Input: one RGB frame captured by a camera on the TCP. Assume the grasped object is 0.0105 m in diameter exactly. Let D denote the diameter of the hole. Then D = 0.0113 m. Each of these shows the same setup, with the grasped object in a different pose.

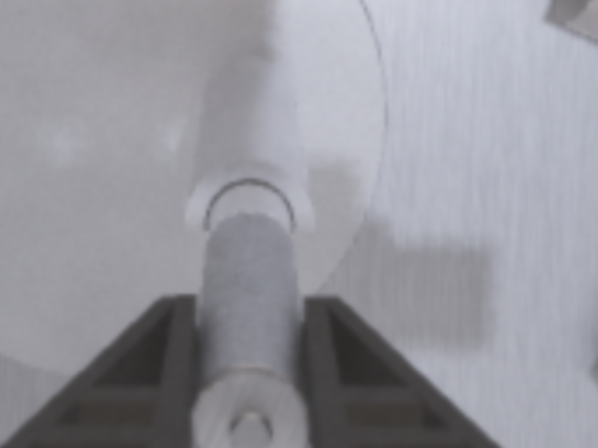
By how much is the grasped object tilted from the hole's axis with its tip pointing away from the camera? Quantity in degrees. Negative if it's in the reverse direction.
0.0
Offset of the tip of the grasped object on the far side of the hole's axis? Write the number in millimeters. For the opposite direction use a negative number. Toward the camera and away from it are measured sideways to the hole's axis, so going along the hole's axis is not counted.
0.0
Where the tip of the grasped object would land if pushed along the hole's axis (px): [249, 223]
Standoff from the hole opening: 0.4 mm

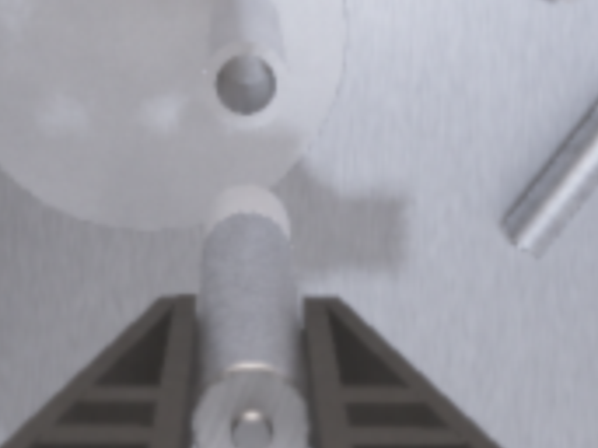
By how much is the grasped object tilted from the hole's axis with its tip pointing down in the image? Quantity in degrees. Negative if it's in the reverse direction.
0.0
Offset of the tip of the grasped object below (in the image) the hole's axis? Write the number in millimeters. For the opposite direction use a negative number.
-0.1
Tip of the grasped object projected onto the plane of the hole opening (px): [245, 83]
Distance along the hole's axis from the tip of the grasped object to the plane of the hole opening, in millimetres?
Unclear from nearly end-on: probably 60 to 83 mm. A side view would help.

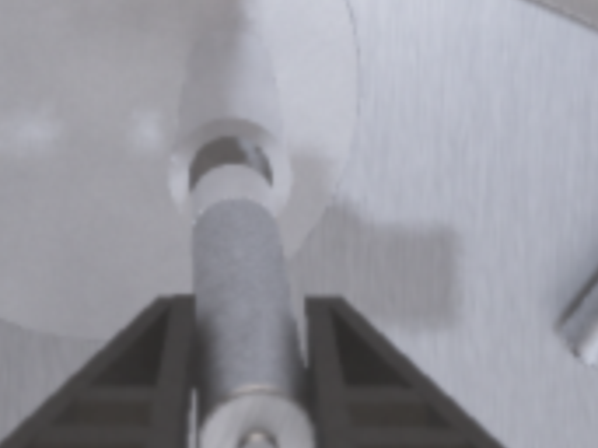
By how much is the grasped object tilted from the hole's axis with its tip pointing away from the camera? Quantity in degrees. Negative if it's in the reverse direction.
-5.4
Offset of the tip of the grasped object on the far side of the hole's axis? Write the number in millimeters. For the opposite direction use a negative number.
-0.1
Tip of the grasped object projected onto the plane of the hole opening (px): [231, 177]
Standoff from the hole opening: 8.9 mm

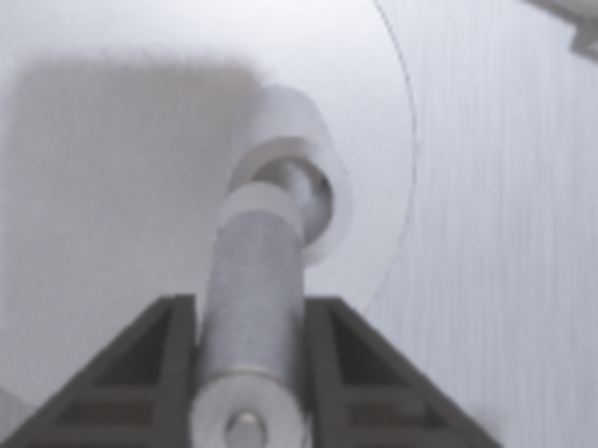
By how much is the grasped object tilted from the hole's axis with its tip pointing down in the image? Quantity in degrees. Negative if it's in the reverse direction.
-8.7
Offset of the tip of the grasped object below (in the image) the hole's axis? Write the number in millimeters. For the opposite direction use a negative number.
2.3
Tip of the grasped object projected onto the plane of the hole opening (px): [260, 221]
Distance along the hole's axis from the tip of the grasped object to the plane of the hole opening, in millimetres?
Unclear from nearly end-on: probably 0 to 12 mm. A side view would help.

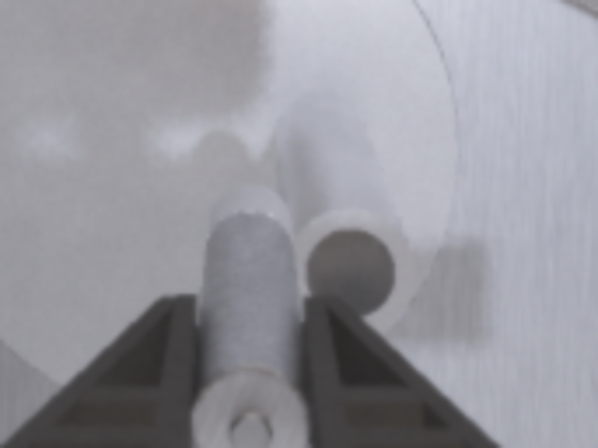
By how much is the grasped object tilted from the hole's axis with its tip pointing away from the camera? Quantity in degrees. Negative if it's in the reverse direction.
0.0
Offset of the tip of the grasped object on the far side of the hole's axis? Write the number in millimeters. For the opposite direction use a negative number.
-7.5
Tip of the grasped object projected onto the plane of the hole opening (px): [249, 224]
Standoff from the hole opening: 0.2 mm

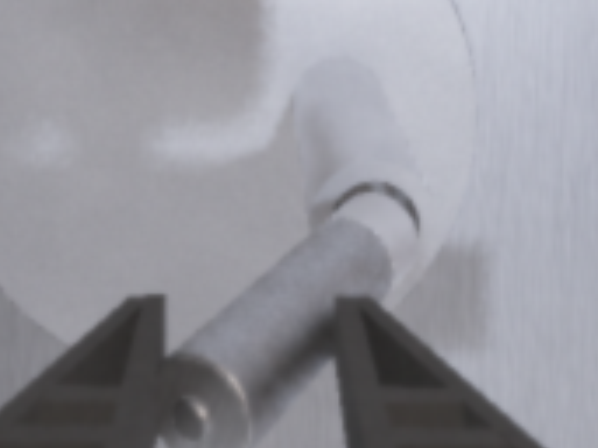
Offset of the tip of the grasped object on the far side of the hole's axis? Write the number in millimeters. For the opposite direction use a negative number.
0.1
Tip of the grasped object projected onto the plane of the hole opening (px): [376, 226]
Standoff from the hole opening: 2.6 mm

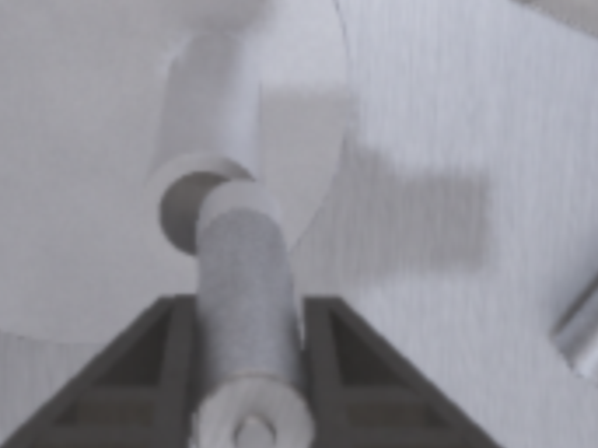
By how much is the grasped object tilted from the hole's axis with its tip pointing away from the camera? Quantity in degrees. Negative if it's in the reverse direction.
2.4
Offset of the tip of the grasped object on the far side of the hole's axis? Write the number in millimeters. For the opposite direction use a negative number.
-0.7
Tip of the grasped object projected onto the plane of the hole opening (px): [240, 211]
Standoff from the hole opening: 2.5 mm

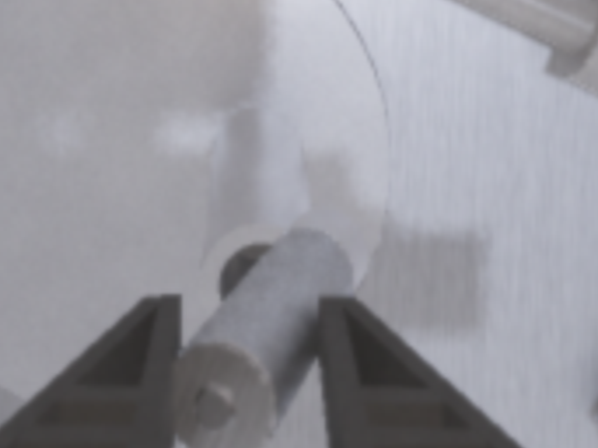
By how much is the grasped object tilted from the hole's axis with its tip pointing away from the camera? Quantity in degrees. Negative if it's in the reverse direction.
7.2
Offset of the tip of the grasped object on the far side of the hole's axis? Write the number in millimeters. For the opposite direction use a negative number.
-6.9
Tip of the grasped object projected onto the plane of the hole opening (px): [322, 227]
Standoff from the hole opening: 7.3 mm
